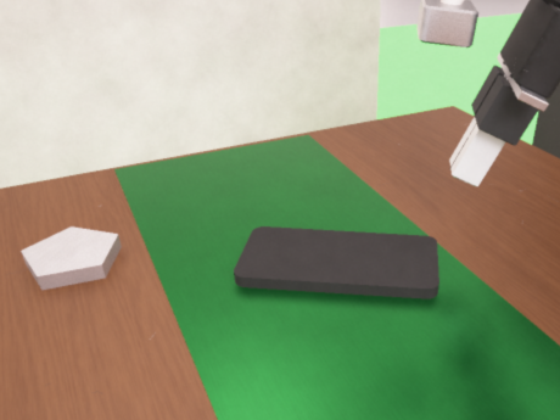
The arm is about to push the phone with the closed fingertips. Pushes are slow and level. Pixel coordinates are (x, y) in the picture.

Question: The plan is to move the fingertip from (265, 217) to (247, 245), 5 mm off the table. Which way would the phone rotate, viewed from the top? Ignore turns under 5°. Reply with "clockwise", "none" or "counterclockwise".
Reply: counterclockwise
